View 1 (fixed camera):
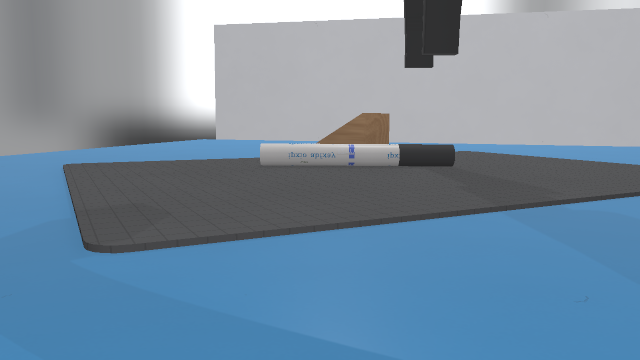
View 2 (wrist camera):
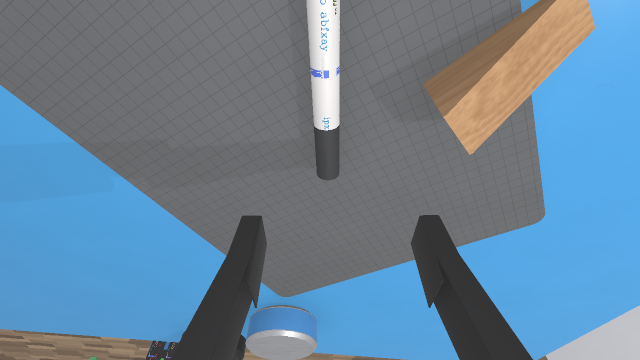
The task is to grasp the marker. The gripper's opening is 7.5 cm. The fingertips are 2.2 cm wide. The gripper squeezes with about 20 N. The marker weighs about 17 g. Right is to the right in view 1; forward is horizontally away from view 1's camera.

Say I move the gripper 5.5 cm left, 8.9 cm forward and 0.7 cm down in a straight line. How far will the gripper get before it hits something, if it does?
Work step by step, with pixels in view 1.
Path of the gripper's tip: [428, 61] to [345, 80]
Height above the table: 7.6 cm to 6.9 cm
Nothing is in the way.
Answer: All the way
